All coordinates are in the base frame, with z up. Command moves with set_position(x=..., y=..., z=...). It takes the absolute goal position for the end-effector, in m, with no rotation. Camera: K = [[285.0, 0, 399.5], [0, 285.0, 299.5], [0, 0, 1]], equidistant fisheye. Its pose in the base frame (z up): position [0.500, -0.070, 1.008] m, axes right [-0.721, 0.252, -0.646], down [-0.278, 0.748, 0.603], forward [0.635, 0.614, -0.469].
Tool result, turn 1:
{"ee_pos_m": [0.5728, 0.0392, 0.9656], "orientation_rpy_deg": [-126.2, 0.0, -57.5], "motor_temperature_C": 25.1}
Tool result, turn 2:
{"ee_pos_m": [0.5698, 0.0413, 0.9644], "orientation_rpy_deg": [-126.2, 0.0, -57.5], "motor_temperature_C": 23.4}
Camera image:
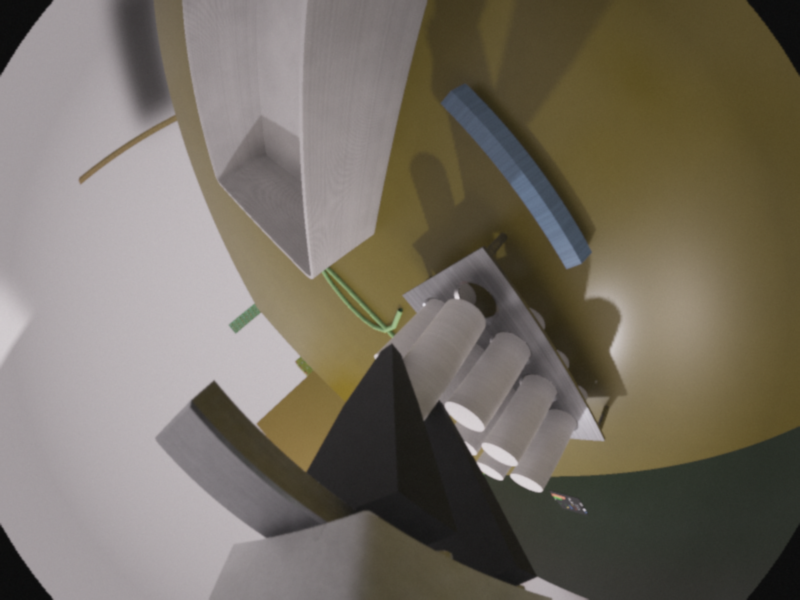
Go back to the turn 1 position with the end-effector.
set_position(x=0.5728, y=0.0392, z=0.9656)

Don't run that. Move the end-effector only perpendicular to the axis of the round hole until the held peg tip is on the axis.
set_position(x=0.5707, y=0.0424, z=0.9644)

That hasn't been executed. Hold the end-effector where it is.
set_position(x=0.5698, y=0.0413, z=0.9644)
